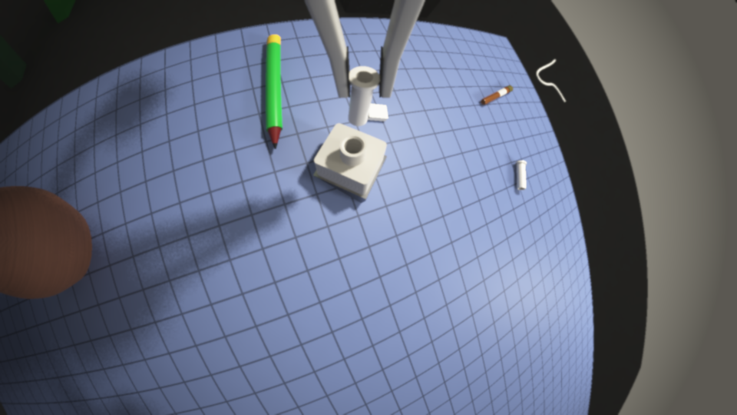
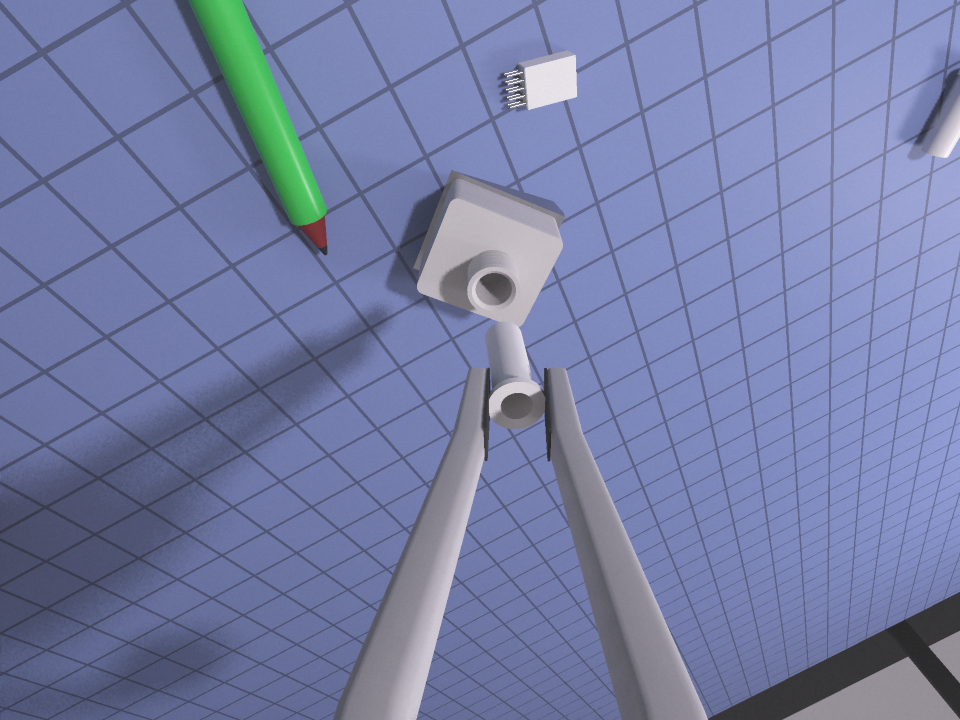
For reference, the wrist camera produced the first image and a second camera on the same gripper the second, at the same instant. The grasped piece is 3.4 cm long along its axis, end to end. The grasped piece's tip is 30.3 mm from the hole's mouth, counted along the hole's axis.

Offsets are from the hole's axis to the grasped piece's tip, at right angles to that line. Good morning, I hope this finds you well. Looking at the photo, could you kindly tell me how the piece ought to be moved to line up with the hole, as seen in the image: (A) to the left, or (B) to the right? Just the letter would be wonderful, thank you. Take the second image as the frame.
A
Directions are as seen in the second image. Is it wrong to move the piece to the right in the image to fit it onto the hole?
Yes
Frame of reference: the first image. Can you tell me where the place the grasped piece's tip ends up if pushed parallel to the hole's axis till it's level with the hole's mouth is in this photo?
[356, 145]
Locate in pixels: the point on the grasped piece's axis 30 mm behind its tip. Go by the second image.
[515, 397]
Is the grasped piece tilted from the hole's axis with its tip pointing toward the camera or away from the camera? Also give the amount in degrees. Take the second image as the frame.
0°
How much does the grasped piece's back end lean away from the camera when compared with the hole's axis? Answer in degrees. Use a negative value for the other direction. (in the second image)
0
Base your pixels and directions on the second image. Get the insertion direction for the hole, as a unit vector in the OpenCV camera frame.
[-0.01, -0.55, 0.84]
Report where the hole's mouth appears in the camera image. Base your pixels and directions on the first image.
[353, 145]
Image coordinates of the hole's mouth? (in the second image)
[493, 291]
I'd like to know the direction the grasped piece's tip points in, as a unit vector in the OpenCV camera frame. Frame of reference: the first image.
[-0.12, 0.29, 0.95]
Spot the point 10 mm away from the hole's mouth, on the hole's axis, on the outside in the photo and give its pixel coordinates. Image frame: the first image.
[353, 137]
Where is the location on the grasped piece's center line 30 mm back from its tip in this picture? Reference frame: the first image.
[363, 82]
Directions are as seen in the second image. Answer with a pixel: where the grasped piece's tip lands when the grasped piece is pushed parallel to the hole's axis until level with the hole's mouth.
[499, 291]
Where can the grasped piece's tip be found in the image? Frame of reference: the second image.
[503, 337]
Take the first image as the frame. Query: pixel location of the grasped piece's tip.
[357, 118]
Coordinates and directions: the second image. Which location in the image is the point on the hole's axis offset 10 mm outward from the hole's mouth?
[494, 305]
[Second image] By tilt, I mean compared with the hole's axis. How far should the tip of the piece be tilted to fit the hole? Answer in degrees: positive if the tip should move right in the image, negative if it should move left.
+3°
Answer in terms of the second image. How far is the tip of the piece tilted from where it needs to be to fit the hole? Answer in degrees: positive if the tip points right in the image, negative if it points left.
-3°
